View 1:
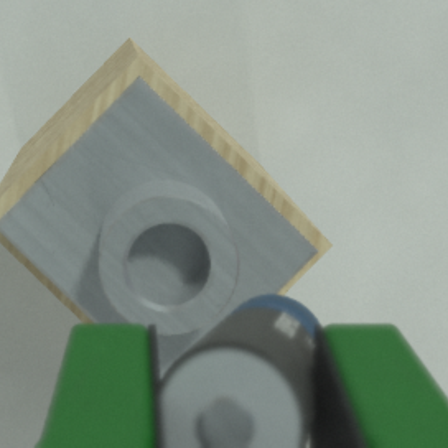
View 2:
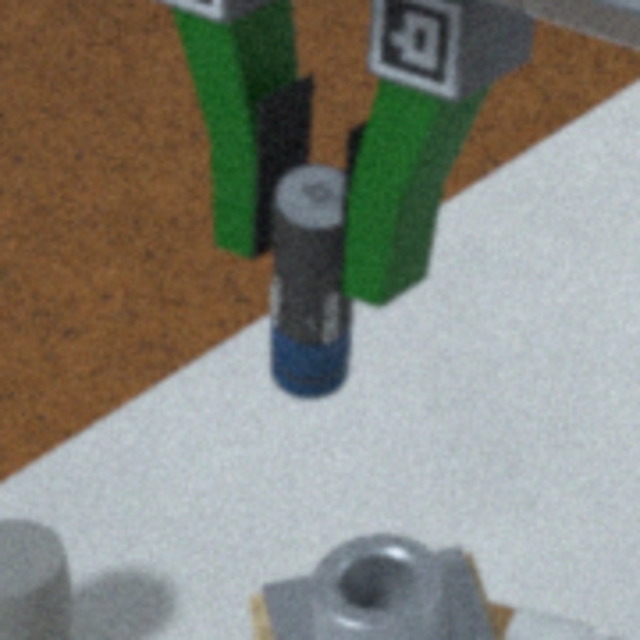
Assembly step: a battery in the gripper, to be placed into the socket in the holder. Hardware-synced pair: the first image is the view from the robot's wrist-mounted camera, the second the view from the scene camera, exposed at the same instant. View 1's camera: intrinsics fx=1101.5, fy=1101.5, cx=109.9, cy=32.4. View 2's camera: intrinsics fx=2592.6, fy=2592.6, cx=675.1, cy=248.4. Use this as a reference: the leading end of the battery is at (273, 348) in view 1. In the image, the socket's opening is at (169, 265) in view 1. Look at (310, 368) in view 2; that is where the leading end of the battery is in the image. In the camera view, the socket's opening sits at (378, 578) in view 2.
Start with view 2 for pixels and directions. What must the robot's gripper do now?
Tilt the battery's rear end 4.3° left and 15.9° away from the camera, pivoting on its leading end. Move the battery 9.4 mm right and 6.7 mm towards the camera. Then slide it straight in.
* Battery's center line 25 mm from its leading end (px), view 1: (255, 378)
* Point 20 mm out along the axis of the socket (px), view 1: (175, 296)
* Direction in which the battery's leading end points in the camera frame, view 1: [0.23, 0.14, 0.96]
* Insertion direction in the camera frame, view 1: [0.00, -0.03, 1.00]
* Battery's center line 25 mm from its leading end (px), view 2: (313, 286)
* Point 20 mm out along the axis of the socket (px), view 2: (373, 501)
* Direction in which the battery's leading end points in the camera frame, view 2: [-0.13, 0.60, 0.79]
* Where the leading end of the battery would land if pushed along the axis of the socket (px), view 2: (326, 558)
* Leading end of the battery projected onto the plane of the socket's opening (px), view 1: (234, 262)
